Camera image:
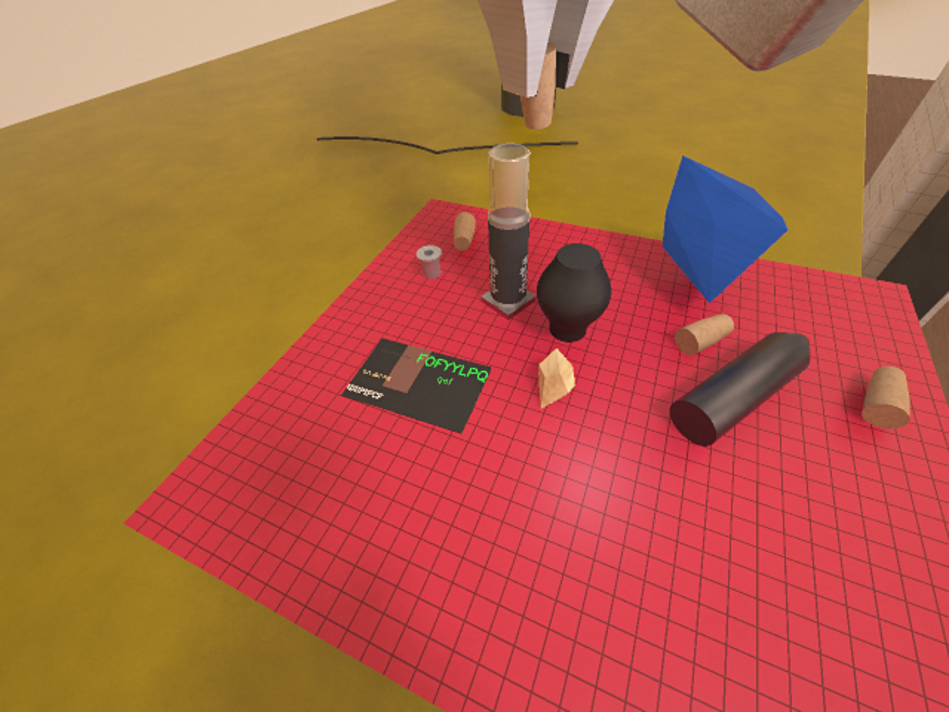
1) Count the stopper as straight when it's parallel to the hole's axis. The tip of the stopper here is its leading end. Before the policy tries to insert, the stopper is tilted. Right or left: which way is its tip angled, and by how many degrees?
Right, 5 degrees
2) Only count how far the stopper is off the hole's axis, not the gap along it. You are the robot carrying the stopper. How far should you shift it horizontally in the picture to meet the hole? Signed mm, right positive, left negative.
-15.8 mm
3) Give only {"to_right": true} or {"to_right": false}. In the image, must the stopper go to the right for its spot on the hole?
{"to_right": false}
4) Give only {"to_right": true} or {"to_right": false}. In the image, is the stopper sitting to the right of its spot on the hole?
{"to_right": true}
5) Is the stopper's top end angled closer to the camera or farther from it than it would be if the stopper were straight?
It's angled closer to the camera.
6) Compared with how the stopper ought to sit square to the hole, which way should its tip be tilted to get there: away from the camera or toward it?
Toward it
